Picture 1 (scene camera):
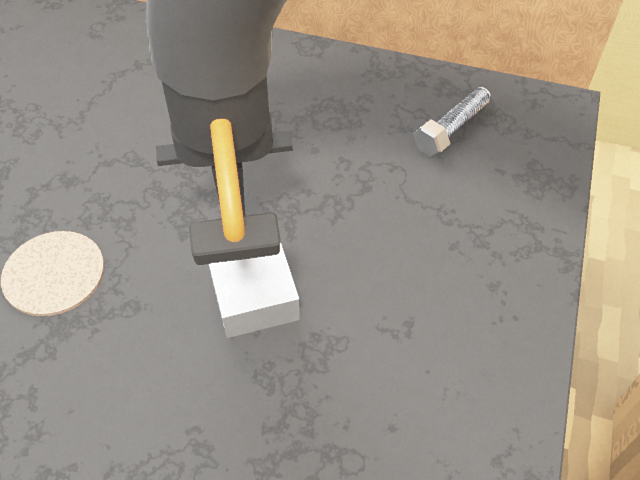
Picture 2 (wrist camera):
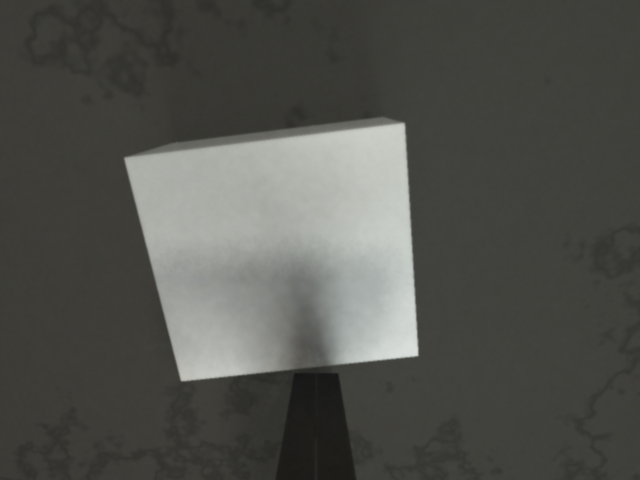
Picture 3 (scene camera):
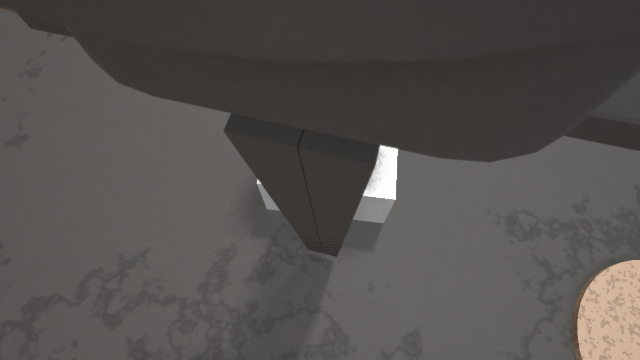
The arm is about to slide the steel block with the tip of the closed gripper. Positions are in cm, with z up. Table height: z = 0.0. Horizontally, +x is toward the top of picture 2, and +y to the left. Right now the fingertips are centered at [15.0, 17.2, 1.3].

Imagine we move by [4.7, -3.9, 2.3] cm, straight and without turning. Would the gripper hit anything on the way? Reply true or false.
true

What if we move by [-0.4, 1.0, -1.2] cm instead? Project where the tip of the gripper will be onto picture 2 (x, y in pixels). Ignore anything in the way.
[287, 371]

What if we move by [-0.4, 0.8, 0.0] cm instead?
[291, 392]

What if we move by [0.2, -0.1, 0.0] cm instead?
[320, 375]
